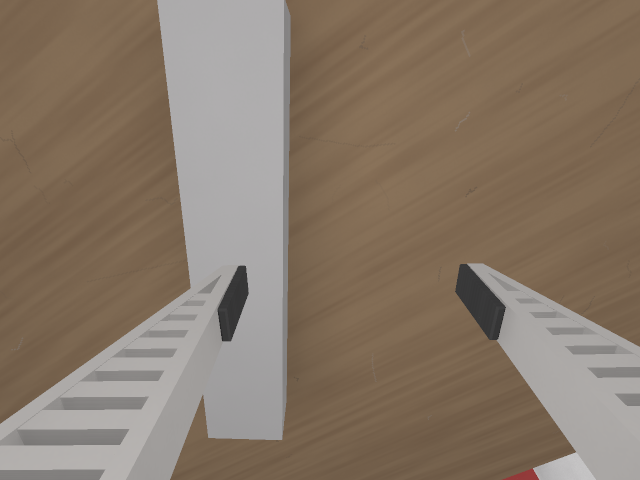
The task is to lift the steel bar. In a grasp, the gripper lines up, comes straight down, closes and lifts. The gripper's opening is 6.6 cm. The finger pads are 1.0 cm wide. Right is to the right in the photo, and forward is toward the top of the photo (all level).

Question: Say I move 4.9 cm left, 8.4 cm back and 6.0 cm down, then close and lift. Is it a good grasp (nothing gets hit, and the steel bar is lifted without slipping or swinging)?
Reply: No
